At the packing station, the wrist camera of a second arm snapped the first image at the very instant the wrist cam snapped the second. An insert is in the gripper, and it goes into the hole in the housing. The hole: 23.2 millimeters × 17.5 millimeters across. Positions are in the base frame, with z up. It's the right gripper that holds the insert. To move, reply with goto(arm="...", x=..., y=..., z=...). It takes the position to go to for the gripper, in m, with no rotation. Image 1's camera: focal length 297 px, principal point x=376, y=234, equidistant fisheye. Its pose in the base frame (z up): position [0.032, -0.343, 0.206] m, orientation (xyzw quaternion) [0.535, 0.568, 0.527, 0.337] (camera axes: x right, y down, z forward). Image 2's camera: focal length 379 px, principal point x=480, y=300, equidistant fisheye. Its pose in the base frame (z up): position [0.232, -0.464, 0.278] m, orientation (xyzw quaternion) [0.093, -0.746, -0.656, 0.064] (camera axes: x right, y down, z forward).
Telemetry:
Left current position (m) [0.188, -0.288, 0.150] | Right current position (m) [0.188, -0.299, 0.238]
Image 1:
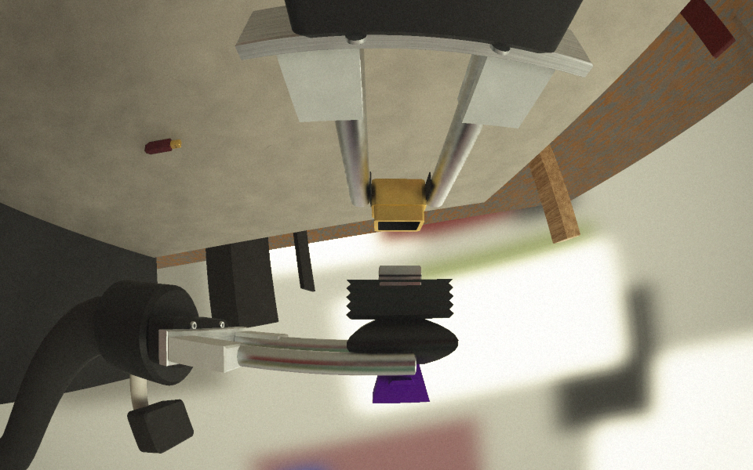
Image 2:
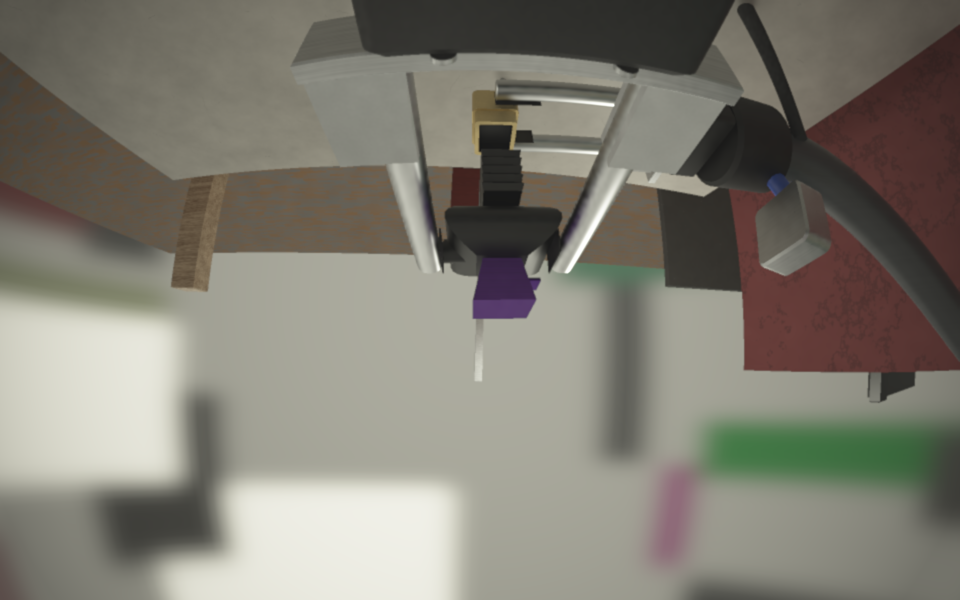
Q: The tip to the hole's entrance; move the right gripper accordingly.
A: goto(arm="right", x=0.188, y=-0.295, z=0.214)

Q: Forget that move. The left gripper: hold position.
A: goto(arm="left", x=0.188, y=-0.288, z=0.150)
